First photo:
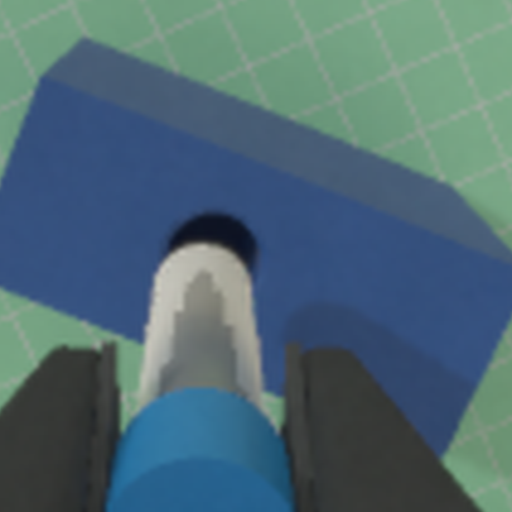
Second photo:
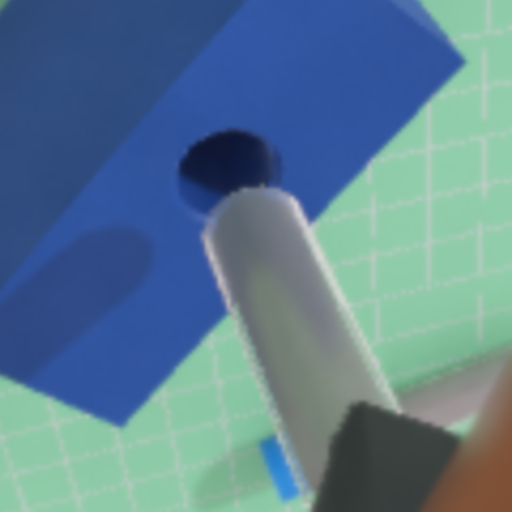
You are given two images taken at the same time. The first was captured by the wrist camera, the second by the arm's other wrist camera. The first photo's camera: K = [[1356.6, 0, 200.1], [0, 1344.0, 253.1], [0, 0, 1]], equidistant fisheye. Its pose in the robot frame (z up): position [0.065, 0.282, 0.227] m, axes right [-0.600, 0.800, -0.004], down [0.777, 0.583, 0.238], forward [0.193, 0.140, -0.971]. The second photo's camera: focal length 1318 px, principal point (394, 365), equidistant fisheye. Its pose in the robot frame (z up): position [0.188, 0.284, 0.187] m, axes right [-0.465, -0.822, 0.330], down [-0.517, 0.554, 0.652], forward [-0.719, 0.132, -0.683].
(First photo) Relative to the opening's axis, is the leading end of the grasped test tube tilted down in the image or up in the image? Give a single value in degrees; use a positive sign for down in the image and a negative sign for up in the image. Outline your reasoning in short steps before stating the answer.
Leading end at (202, 289)
50 mm back along its center line: (200, 448)
If it were straight, that would be at (200, 448)
The difference has a component of 0.0 px down in the image
At about 11.08 px/mm, that's 0.0 / 11.08 = 0.0 mm
Its back end leans asin(0.0 / 50) = 0° that way
Answer: 0
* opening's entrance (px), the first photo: (213, 260)
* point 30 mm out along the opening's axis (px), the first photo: (215, 329)
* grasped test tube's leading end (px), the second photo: (251, 225)
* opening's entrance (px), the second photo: (227, 177)
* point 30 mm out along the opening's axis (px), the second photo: (296, 338)
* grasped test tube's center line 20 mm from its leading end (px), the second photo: (301, 339)
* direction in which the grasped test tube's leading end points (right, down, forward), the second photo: [-0.33, -0.65, 0.68]
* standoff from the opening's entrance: 11.9 mm
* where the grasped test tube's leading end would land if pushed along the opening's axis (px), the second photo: (226, 167)
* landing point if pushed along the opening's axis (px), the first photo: (202, 265)
